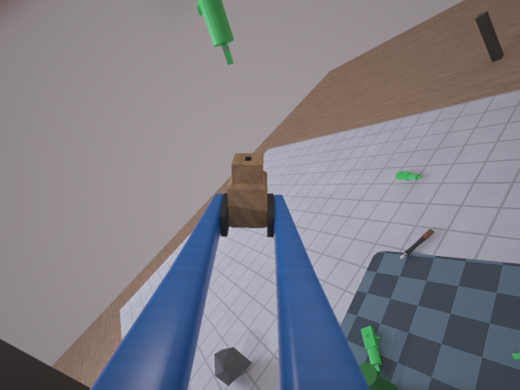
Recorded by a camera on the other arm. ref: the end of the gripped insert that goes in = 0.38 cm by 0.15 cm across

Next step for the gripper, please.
Swing the gripped insert's back end 18° to the right, pivoting on its tip. Shift the gripped insert 4.8 mm to the right and 1.0 mm further from the camera. Then guide it straight in.
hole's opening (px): (248, 158)
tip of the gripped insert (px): (231, 64)
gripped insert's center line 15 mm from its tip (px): (212, 6)
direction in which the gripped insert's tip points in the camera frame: [0.31, 0.86, 0.40]
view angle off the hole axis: 72°
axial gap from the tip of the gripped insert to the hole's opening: 29.6 mm
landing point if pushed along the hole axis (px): (234, 159)
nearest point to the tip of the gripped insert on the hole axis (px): (247, 64)
